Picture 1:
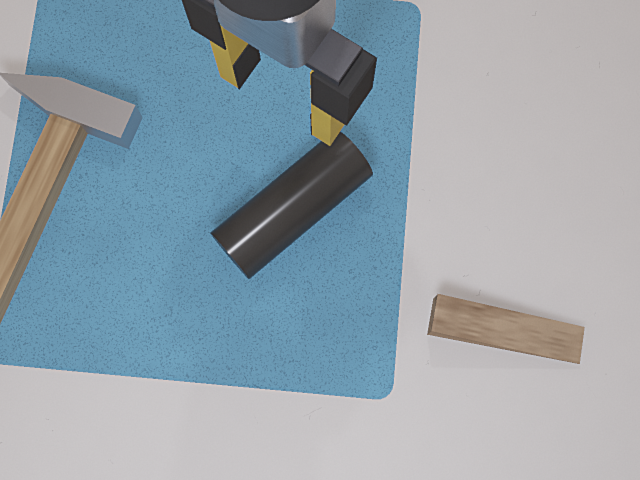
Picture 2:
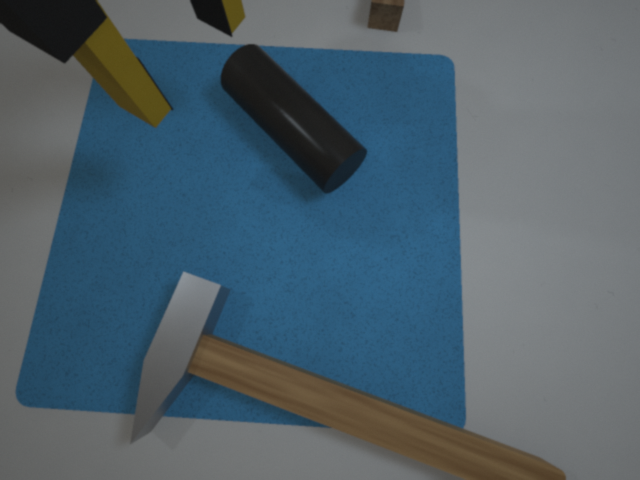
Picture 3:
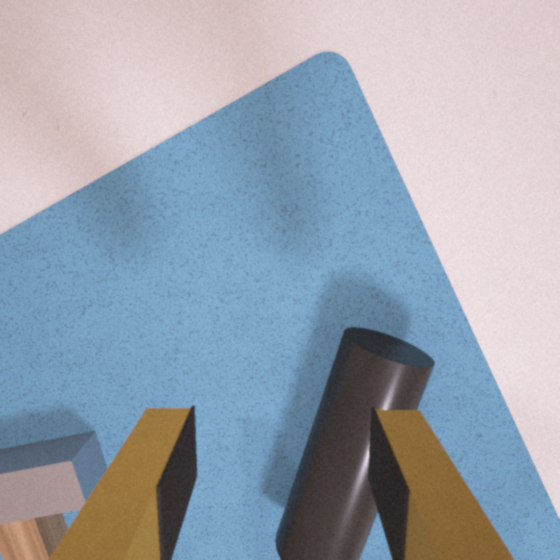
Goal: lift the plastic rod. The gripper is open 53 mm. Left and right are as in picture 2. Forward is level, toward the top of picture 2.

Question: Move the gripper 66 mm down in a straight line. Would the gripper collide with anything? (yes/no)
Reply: yes
